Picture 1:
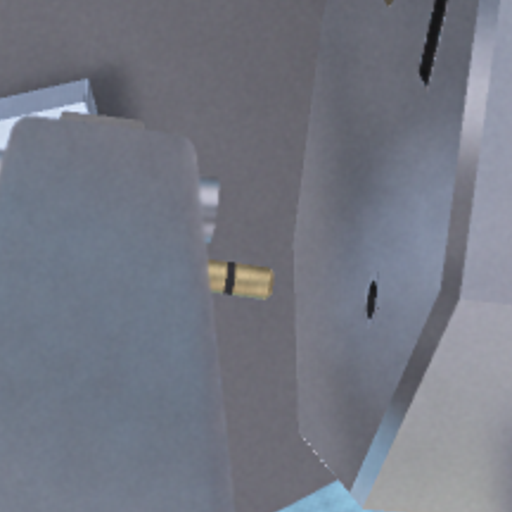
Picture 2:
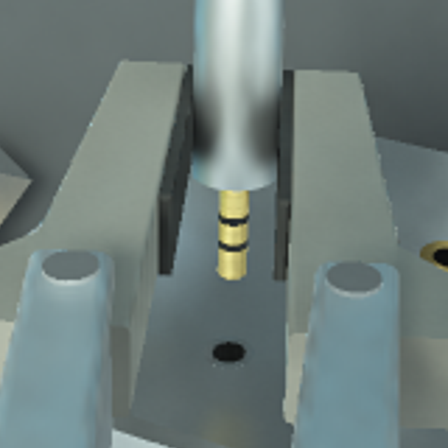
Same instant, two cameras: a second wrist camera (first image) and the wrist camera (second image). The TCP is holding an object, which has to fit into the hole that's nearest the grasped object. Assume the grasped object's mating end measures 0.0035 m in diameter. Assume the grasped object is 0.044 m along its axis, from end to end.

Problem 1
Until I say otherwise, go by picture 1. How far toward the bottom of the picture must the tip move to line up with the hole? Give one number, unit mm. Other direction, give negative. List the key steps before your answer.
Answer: Tip at (272, 284), hole at (372, 299)
Gap along the axis ≈ 10.9 mm
Pushed straight in, it lands at (370, 296)
Its miss has a component of 3.2 px toward the top of the picture
Scale that way ≈ 9.25 px/mm
Offset = 3.2 / 9.25 = 0.3 mm
Answer: 0.3
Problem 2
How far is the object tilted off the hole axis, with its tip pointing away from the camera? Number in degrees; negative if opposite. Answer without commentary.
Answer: -2
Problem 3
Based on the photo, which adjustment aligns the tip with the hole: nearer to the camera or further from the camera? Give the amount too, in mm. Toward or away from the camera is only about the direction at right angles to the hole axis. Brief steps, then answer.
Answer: Picture 1: tip at (272, 284), hole at (372, 299)
Picture 2: tip at (231, 275), hole at (228, 352)
Let g be the gap along the axis, d the offset away from picture 1's camera, and s the offset downward in picture 1
s ≈ -0.3 mm
In picture 1 it looks 10.8 mm out along the axis: 0.97 g + 0.23 d = 10.8
In picture 2 it looks 0.0 mm across the axis (right is positive): -0.41 d - 0.91 s = 0.0
Solving: g = 11.0 mm, d = 0.7 mm
Answer: nearer, 0.7 mm
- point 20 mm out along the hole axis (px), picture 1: (189, 277)
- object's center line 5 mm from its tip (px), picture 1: (226, 277)
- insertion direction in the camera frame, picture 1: [0.99, 0.12, 0.09]
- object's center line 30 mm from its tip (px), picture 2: (239, 43)
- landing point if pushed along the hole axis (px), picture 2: (229, 348)
